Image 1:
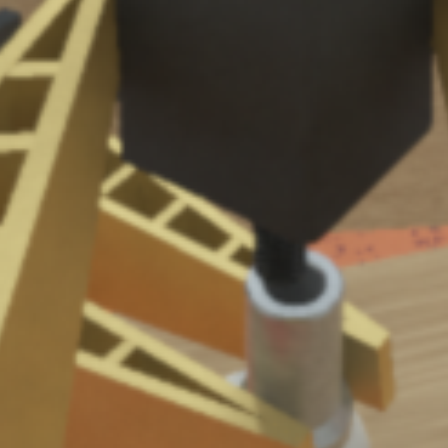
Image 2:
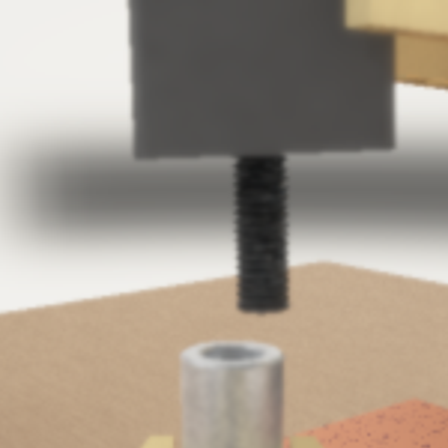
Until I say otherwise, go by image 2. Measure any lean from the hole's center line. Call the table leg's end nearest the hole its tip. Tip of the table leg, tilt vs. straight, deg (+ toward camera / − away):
-2°
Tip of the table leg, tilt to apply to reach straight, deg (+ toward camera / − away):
2°
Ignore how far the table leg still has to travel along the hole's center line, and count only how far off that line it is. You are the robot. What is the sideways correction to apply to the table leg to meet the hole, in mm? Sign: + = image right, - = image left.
-3 mm
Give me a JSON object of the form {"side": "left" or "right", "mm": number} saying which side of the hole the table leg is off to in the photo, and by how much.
{"side": "right", "mm": 3}
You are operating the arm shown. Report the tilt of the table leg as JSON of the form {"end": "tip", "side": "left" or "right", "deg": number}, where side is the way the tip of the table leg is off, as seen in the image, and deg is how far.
{"end": "tip", "side": "right", "deg": 2}
